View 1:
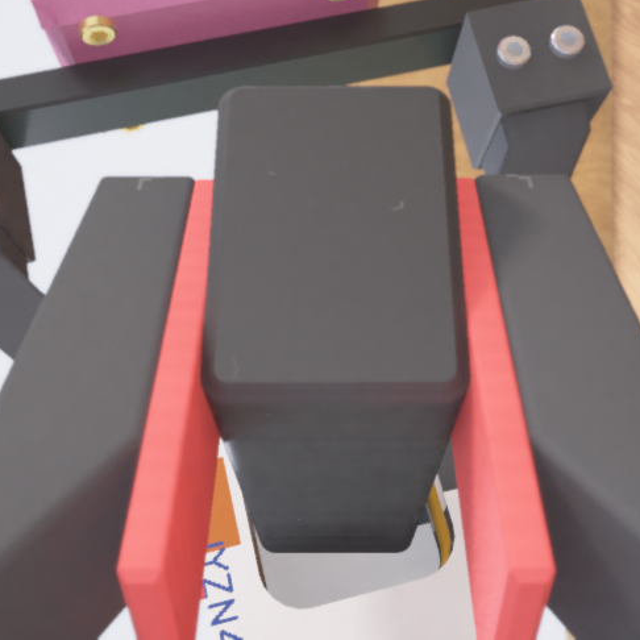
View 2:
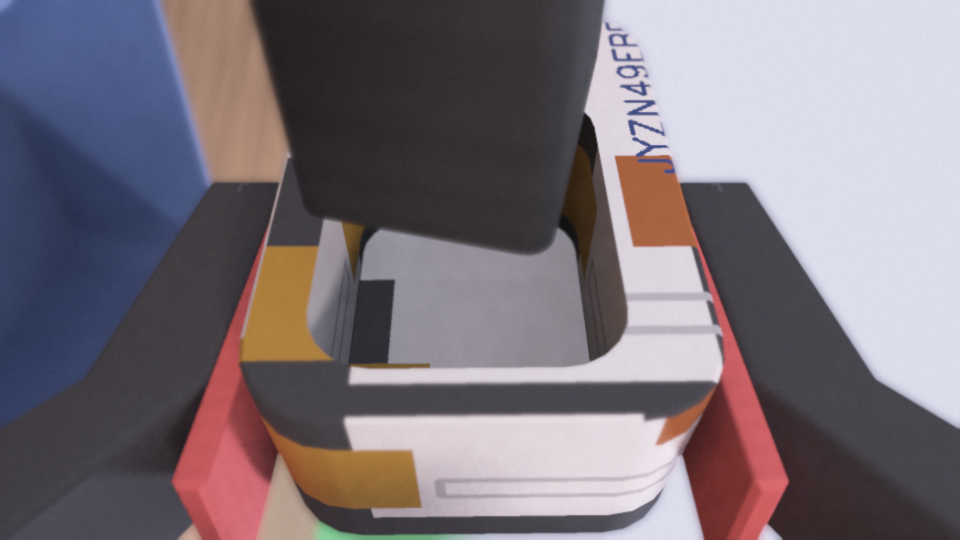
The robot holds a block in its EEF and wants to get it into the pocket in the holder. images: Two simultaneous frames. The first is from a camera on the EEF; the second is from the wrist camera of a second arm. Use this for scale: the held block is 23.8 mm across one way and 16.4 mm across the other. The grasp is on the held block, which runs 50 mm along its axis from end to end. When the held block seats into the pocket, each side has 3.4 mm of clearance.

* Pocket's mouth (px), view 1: (335, 464)
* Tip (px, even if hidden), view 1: (335, 447)
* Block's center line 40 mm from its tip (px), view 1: (335, 290)
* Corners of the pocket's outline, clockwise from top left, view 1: (216, 371), (392, 330), (466, 566), (268, 619)
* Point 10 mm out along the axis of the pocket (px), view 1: (335, 440)
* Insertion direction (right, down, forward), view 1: [0.01, 0.44, 0.90]
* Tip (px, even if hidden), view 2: (466, 129)
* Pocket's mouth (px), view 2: (467, 208)
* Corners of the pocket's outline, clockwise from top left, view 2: (346, 96), (588, 94), (638, 366), (296, 369)
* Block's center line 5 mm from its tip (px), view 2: (465, 70)
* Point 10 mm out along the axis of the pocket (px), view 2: (466, 108)
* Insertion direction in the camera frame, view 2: [0.00, 0.64, 0.77]
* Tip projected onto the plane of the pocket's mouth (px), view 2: (467, 206)
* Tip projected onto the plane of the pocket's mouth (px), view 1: (335, 465)
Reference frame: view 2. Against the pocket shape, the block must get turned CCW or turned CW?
CCW
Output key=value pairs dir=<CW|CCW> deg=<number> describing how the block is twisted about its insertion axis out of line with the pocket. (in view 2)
dir=CW deg=14
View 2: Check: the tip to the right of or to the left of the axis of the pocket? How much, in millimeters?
0.0 mm
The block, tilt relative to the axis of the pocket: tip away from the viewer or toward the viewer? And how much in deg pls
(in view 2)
0 degrees
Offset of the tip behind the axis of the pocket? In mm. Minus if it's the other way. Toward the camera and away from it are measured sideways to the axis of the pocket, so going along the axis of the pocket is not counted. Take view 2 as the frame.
0.2
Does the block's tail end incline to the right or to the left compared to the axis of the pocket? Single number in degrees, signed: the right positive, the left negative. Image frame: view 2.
0
